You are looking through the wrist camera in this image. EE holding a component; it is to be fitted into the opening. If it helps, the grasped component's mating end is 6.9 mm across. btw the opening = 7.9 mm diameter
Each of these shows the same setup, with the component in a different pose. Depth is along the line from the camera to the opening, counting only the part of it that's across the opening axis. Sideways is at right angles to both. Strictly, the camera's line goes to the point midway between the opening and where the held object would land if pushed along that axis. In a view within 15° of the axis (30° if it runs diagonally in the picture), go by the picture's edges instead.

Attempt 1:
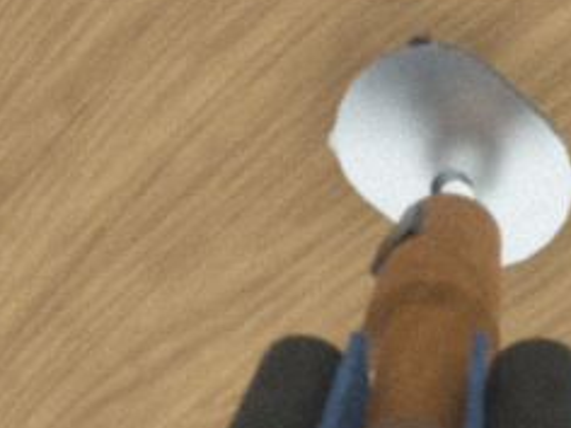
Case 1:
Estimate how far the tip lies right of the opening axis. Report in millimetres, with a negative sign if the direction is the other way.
1.3
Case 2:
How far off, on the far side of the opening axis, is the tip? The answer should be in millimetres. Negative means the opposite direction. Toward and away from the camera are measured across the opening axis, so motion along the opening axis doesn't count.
0.6
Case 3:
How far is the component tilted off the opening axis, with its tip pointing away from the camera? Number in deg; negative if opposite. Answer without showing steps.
0
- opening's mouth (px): (451, 190)
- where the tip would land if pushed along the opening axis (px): (457, 194)

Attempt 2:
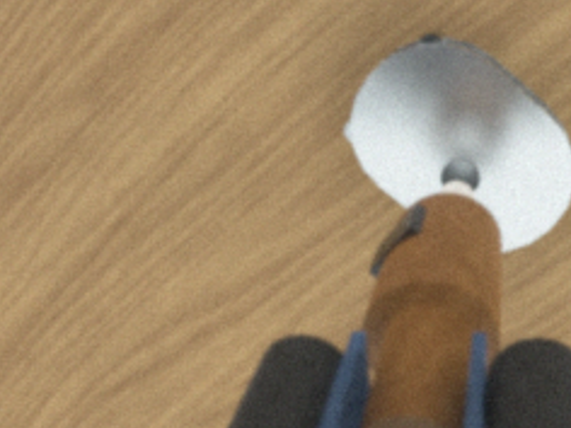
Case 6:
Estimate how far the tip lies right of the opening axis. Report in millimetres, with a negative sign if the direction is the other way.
0.0
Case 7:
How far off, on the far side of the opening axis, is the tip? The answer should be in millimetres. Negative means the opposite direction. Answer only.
0.0
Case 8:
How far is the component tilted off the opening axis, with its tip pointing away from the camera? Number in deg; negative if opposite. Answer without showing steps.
0
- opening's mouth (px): (460, 178)
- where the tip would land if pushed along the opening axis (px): (460, 178)

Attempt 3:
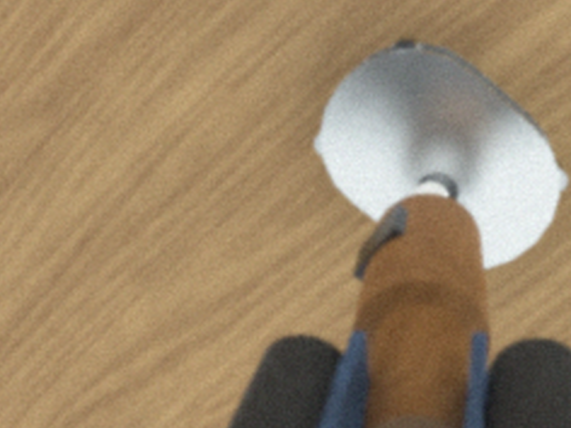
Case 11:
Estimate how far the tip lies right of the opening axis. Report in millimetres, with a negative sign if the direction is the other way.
-1.1
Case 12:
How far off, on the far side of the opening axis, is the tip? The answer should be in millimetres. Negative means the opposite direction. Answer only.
0.7
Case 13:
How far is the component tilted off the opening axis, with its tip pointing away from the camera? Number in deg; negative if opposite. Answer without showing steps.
1
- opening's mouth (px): (437, 192)
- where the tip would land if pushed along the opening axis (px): (431, 194)

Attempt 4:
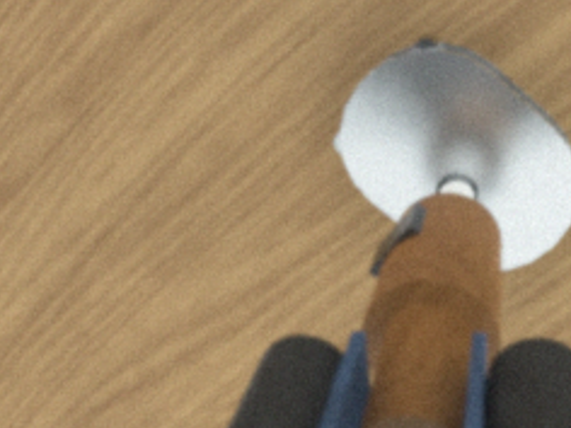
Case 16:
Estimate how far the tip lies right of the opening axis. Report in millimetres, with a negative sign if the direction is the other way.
0.1
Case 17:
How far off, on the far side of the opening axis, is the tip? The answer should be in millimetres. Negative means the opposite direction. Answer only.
0.4
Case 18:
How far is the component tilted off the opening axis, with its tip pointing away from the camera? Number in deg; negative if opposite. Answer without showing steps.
0
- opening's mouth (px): (456, 193)
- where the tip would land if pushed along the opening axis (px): (456, 195)

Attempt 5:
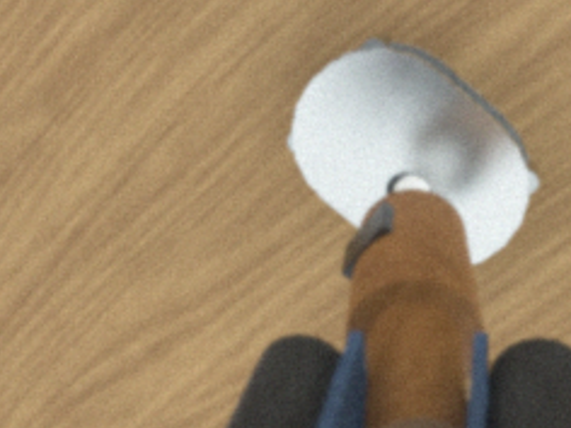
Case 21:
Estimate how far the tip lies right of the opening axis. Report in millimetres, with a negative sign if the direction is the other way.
1.0
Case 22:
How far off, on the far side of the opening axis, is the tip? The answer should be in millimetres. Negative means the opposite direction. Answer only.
-1.2
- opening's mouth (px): (406, 192)
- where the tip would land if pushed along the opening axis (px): (413, 189)
